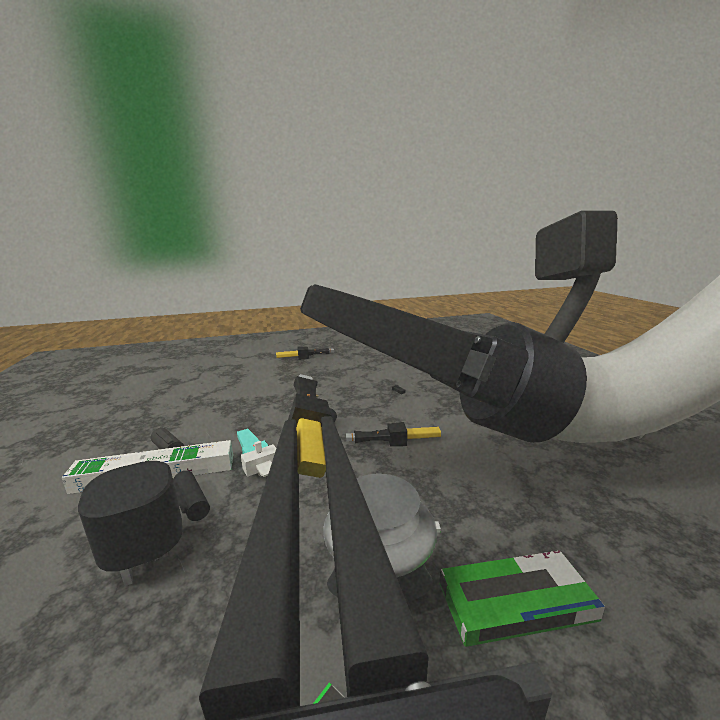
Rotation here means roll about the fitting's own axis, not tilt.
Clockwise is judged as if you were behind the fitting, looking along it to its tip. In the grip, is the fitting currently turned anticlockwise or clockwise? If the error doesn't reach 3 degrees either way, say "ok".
Clockwise

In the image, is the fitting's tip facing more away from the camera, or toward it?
Away
